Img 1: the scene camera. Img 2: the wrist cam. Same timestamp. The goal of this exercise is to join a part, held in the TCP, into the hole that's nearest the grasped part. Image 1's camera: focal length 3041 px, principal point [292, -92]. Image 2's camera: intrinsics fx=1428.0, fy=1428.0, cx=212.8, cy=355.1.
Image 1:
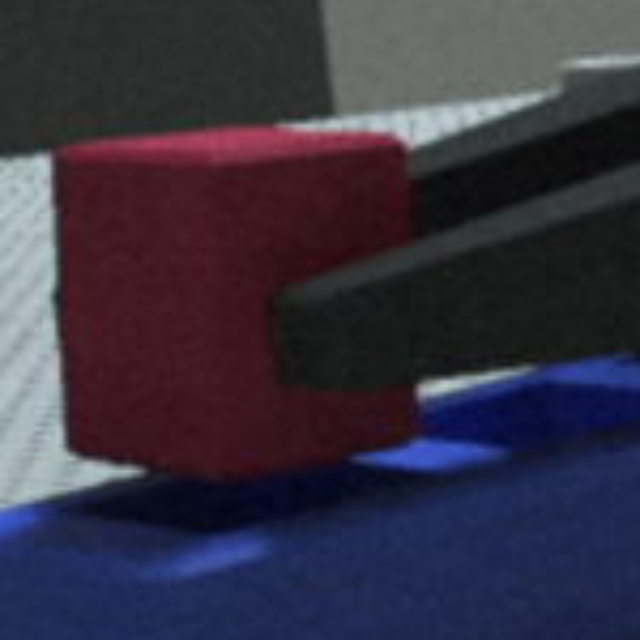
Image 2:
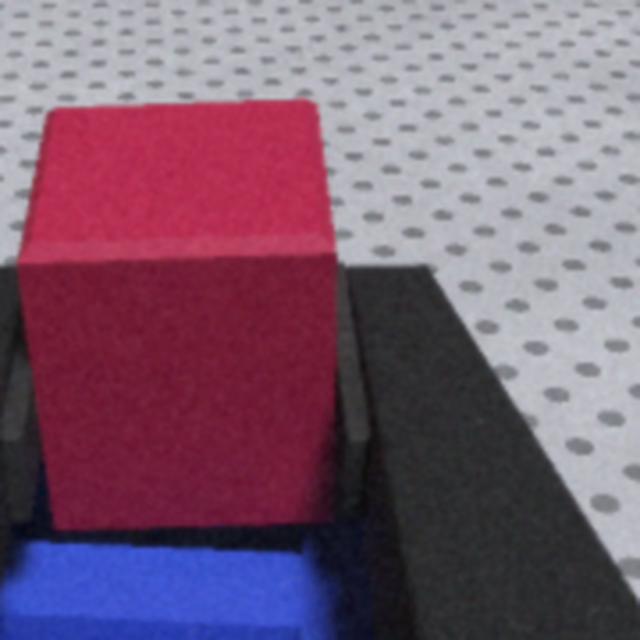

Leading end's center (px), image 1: [242, 453]
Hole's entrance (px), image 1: [249, 491]
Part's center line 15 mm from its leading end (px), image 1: [233, 273]
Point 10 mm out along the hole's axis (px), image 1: [234, 370]
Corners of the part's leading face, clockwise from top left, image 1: [80, 459], [256, 426], [405, 448], [226, 484]
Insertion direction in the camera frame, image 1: [0.12, 0.99, 0.01]
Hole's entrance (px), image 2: [164, 455]
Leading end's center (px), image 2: [195, 444]
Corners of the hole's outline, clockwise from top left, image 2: [49, 372], [305, 382], [302, 554], [0, 540]
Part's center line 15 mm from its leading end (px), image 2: [186, 295]
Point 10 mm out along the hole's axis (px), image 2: [162, 356]
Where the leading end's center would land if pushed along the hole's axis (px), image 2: [195, 469]
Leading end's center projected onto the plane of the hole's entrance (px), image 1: [245, 484]

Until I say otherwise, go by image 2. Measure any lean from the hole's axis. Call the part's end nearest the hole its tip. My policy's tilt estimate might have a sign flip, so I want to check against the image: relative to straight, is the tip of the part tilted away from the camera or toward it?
The tip is tilted away from the camera.

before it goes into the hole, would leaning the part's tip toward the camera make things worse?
no

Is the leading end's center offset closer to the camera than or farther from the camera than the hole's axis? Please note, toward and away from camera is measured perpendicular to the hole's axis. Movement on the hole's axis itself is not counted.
Closer

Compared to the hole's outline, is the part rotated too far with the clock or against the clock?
against

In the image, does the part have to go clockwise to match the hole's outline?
Yes.

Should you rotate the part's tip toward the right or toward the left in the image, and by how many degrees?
Toward the left, 2°

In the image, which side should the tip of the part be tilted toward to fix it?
Left

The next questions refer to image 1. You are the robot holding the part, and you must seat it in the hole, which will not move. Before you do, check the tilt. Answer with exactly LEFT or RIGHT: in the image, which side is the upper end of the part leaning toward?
RIGHT
